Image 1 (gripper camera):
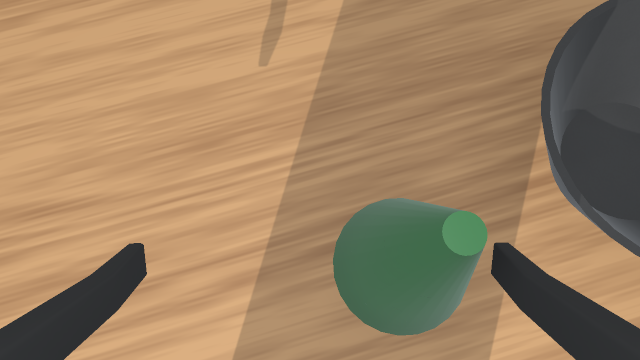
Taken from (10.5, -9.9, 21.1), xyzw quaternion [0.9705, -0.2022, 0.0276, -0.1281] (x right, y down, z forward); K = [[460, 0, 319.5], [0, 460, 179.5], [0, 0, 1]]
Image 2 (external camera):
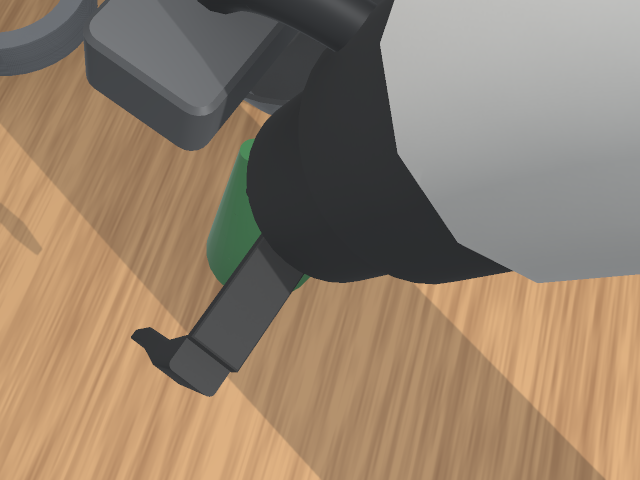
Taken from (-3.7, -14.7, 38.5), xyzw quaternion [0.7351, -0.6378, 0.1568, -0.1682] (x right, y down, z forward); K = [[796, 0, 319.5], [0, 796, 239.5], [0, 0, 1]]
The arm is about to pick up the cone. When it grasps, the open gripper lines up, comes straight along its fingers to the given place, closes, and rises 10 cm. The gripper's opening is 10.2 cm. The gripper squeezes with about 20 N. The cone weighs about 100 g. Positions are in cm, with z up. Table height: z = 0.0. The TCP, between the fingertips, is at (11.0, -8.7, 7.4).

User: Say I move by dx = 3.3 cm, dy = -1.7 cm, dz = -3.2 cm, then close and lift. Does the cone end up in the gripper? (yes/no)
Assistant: yes
